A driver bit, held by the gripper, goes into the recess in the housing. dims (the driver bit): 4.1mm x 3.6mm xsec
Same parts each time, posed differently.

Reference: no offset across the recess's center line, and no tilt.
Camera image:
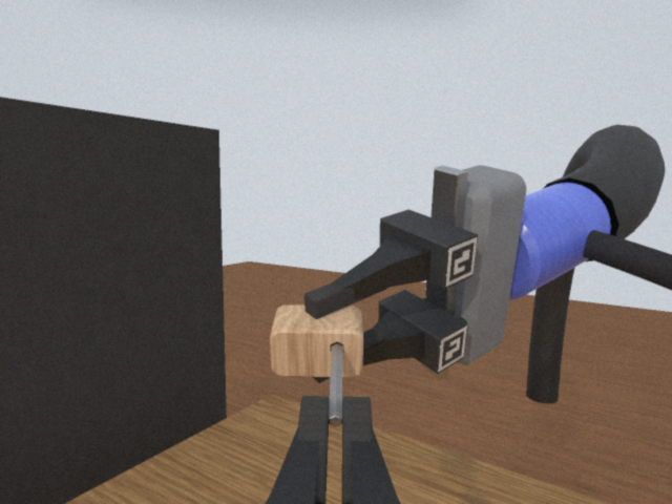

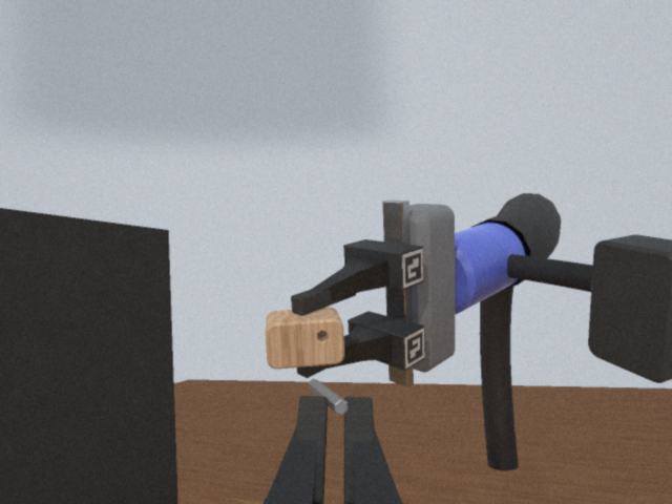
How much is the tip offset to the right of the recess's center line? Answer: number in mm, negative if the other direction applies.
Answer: -6.7
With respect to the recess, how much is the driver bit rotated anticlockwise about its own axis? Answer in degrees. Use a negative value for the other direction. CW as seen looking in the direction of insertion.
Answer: 2
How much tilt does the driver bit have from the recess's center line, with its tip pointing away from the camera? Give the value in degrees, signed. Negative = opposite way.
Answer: 13

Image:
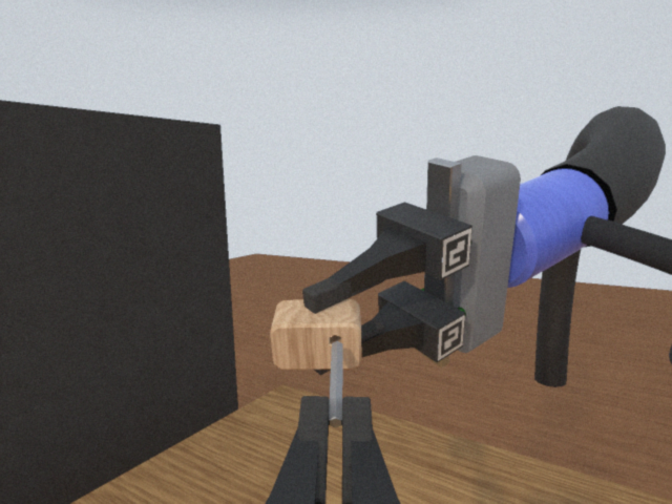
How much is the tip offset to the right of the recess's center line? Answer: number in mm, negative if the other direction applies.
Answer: 0.5
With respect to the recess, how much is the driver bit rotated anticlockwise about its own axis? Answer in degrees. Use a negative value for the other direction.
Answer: -2
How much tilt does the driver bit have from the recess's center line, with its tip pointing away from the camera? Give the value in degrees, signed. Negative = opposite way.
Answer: -2

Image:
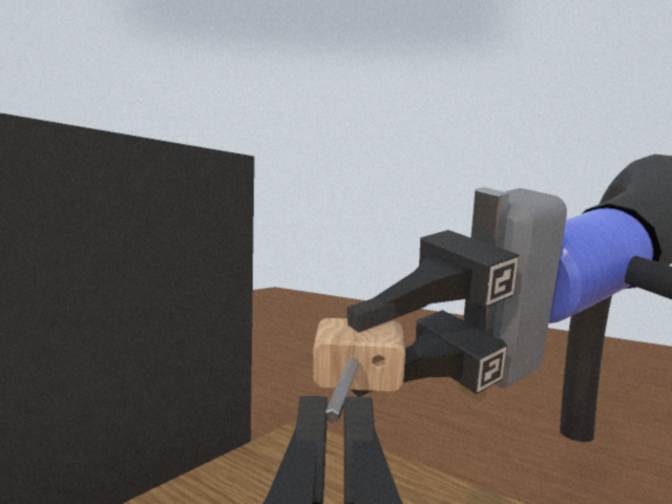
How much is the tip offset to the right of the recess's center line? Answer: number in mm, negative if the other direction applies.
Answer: -8.3
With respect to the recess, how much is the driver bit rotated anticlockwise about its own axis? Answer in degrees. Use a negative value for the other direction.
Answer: 0
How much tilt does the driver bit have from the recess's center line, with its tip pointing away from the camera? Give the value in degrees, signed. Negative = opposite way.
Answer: 8

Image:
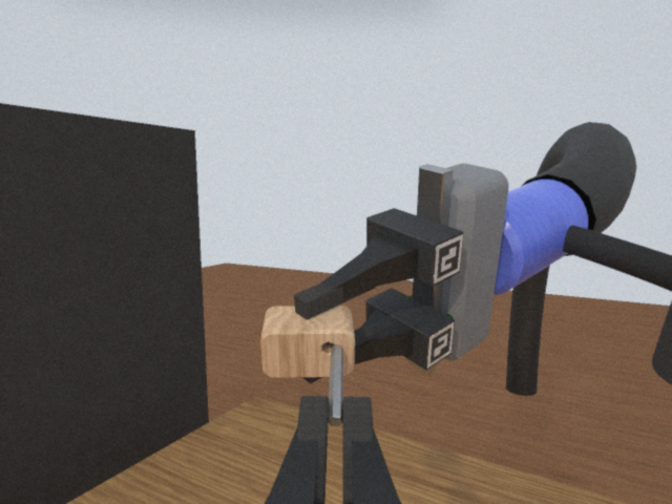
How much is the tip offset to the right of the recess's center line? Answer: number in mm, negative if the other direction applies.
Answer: 2.7
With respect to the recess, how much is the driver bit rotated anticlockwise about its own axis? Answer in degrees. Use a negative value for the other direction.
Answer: 20
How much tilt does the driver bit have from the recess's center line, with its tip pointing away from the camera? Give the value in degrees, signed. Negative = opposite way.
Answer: 0

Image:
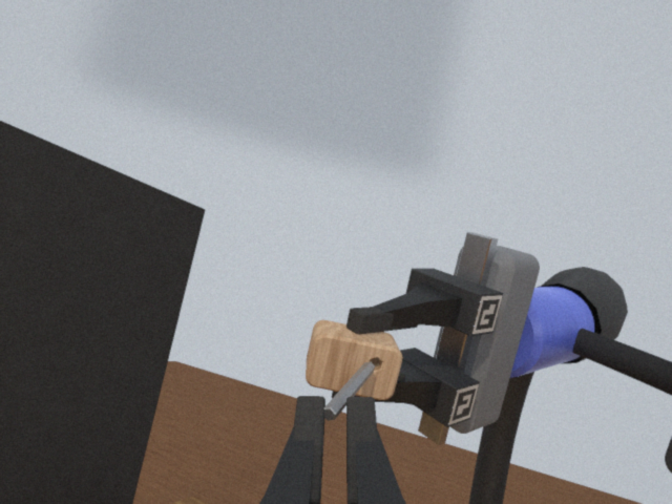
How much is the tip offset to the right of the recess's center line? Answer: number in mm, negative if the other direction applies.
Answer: -2.2
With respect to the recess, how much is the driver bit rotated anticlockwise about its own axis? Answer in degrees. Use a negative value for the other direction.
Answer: -1

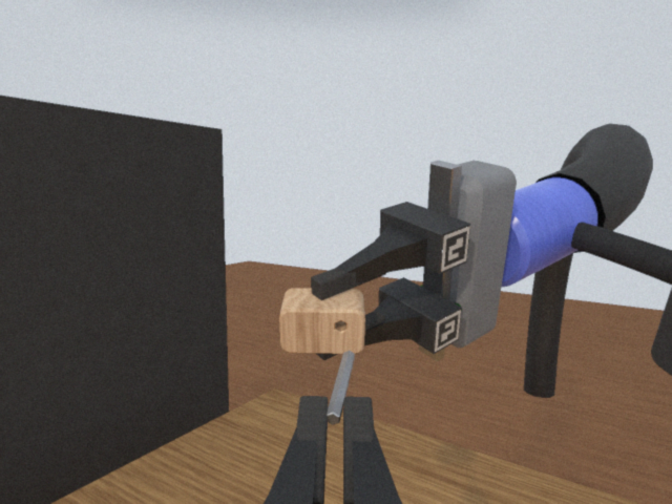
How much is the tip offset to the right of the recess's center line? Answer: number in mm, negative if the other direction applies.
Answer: 2.7
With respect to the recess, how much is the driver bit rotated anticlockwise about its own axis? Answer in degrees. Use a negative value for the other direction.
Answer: 0
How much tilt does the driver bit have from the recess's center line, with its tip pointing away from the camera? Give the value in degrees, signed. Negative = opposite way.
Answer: 6

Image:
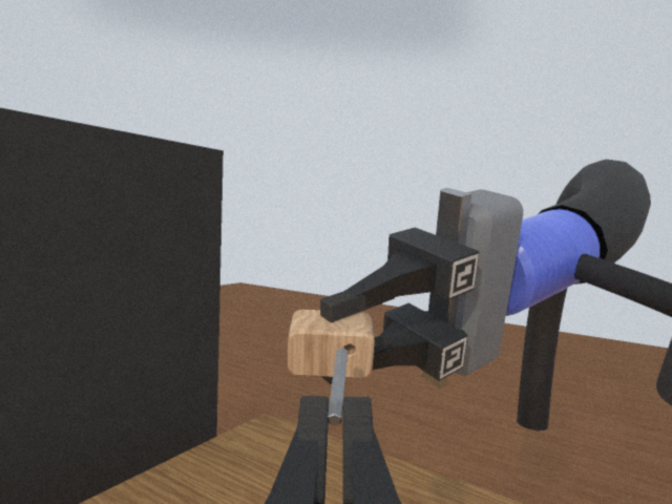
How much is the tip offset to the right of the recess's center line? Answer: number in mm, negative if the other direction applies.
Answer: -2.6
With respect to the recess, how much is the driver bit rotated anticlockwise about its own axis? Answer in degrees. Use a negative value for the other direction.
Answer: 2
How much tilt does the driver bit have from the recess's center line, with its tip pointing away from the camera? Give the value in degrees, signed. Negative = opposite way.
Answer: 0
